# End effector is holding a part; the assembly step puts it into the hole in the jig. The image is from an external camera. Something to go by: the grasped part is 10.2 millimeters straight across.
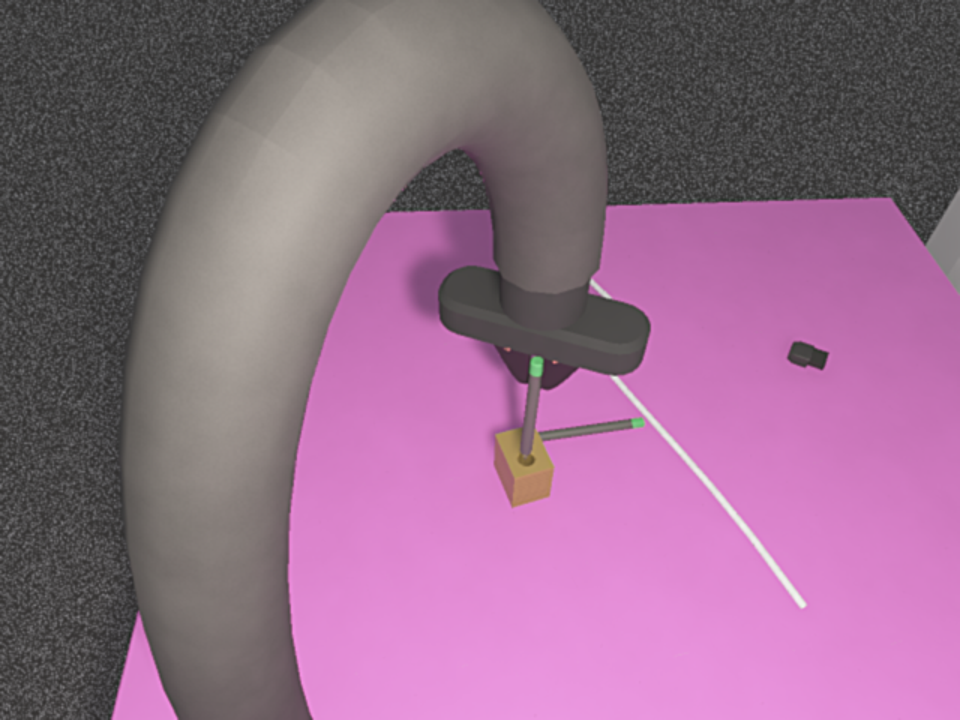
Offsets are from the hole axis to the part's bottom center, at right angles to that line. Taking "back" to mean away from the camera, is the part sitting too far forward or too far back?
too far forward
